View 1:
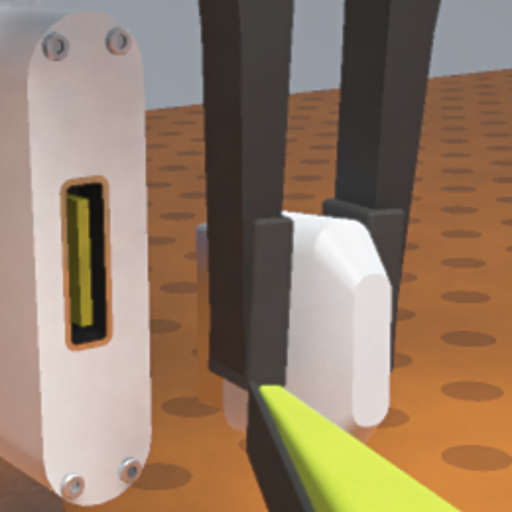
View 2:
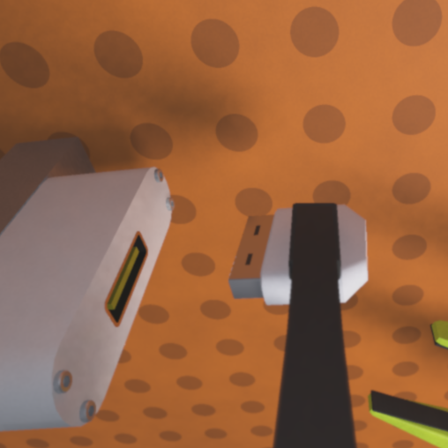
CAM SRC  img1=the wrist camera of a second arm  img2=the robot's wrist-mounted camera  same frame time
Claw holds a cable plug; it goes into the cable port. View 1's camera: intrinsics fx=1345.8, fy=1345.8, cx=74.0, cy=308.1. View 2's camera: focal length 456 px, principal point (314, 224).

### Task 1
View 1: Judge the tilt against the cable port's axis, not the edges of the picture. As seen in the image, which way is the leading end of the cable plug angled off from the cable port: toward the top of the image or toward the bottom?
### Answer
bottom

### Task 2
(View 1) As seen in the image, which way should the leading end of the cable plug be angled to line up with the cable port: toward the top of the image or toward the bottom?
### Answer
top

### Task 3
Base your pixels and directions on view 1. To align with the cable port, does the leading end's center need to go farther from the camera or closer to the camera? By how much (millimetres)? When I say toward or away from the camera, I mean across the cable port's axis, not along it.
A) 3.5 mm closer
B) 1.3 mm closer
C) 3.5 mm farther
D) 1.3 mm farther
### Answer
A

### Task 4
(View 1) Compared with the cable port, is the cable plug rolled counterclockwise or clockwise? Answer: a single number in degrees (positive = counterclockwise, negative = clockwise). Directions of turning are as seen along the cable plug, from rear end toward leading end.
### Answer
-3

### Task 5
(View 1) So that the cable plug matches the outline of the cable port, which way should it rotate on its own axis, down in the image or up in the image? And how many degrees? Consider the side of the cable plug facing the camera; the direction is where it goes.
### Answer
3 deg down

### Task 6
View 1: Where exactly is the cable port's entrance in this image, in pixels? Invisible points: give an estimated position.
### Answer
(86, 264)

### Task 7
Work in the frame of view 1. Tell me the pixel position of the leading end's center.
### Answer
(214, 312)

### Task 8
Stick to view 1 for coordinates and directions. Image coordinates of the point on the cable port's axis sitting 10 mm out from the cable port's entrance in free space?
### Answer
(116, 275)

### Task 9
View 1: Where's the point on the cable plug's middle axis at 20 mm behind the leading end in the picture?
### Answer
(296, 332)

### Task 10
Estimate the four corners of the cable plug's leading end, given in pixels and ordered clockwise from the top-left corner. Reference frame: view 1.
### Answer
(195, 224), (232, 220), (232, 396), (196, 403)

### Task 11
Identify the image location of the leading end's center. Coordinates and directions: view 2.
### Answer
(241, 254)

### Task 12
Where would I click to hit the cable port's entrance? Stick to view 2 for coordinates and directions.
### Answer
(128, 275)

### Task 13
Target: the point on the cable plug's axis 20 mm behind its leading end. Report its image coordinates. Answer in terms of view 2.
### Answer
(310, 251)

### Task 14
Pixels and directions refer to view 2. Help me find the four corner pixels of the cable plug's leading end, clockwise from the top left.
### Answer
(248, 214), (253, 233), (233, 300), (227, 280)

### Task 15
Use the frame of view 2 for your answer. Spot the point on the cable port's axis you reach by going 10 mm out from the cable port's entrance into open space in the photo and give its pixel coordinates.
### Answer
(161, 273)

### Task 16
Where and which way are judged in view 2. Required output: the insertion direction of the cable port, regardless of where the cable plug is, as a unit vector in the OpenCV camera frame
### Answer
[-0.99, 0.09, 0.07]

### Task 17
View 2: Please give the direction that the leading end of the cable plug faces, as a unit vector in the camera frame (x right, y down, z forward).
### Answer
[-0.99, 0.06, 0.13]

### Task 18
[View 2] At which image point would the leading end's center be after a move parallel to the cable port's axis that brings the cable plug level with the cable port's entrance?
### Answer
(126, 264)

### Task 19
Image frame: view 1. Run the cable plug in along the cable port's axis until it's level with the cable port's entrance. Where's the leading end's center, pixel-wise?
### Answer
(101, 270)
